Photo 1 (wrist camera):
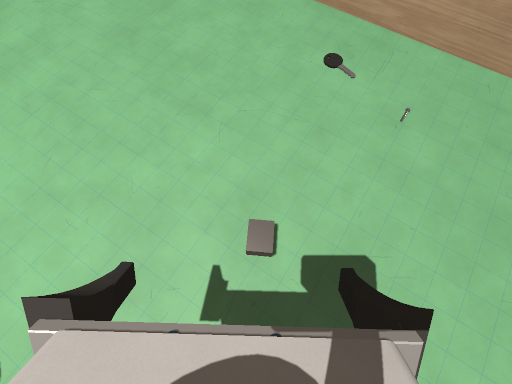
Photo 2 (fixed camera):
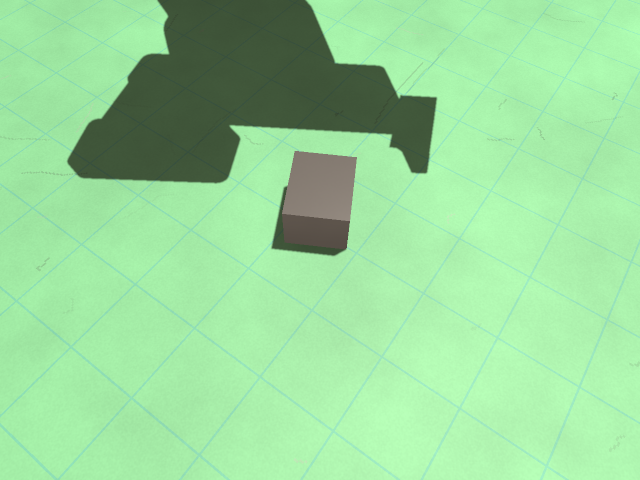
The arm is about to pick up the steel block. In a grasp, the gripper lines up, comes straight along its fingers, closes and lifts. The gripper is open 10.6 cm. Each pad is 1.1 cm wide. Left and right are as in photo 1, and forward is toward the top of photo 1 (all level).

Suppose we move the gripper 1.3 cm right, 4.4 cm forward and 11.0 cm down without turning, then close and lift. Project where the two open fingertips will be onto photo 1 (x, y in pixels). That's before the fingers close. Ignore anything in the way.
(204, 239) and (314, 242)

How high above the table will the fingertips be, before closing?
1.1 cm

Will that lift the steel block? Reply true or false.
true

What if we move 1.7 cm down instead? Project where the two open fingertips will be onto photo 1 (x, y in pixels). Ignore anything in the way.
(147, 276) and (330, 282)

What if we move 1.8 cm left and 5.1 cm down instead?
(139, 282) and (292, 286)
